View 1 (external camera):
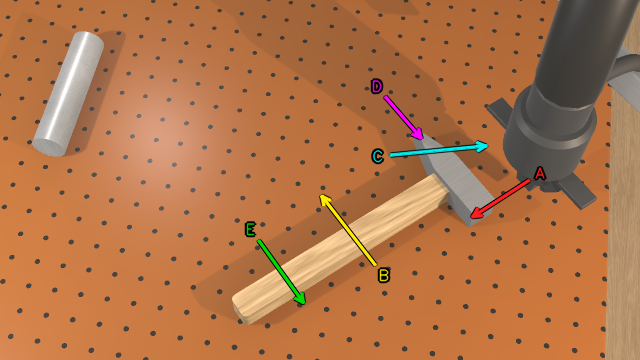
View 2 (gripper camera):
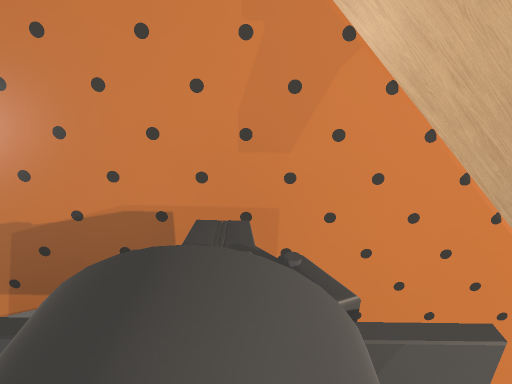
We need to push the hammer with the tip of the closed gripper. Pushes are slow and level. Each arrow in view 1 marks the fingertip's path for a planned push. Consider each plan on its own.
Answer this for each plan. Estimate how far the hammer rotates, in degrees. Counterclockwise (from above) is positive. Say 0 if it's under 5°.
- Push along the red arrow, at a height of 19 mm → -28
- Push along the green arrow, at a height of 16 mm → 16
